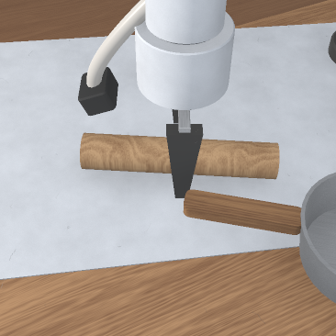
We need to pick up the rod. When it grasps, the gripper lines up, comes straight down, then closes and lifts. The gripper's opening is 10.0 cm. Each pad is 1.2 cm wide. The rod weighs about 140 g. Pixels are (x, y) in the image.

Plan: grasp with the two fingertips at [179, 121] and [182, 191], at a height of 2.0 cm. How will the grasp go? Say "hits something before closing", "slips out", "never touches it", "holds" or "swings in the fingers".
holds
